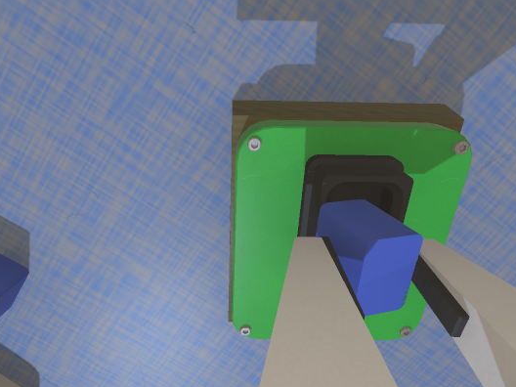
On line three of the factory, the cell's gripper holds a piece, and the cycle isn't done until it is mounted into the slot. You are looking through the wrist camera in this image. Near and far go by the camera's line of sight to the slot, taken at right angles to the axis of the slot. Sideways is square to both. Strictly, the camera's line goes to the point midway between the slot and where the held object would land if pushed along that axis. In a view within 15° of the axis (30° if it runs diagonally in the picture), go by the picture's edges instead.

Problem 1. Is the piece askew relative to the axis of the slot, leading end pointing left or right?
left

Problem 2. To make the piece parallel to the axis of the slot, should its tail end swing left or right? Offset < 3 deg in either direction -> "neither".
left

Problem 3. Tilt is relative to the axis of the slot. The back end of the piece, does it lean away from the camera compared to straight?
Yes

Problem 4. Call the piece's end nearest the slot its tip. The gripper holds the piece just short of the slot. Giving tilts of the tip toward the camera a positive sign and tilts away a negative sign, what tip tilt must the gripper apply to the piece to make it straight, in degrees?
-10°
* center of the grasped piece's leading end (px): [338, 235]
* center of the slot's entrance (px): [359, 228]
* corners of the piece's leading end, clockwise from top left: [320, 203], [368, 198], [355, 264], [310, 270]
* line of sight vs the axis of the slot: 34 deg
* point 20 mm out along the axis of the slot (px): [386, 264]
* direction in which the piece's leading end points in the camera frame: [-0.27, -0.42, 0.87]
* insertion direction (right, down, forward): [-0.01, -0.43, 0.90]
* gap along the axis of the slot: 2 mm
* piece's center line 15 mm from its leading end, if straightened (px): [355, 263]
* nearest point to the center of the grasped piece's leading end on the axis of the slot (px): [361, 231]
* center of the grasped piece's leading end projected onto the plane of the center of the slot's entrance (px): [336, 232]
